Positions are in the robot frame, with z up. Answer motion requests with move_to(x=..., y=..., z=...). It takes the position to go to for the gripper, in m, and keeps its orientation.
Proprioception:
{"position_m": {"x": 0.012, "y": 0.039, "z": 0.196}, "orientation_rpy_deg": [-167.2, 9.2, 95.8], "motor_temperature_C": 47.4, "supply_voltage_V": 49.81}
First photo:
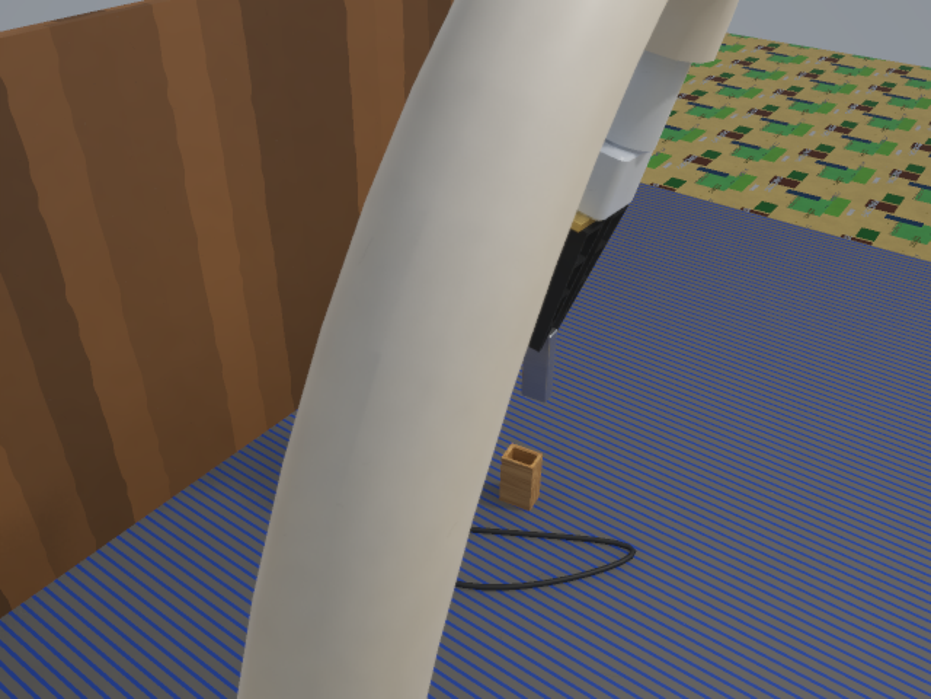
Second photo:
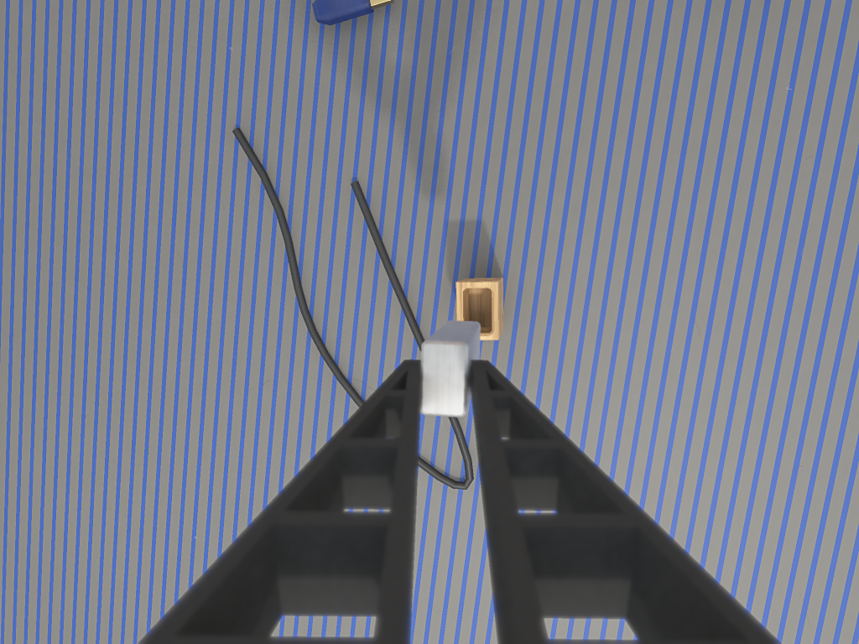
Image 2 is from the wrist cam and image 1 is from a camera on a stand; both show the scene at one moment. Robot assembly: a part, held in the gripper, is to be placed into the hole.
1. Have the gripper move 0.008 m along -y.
move_to(x=0.012, y=0.031, z=0.196)
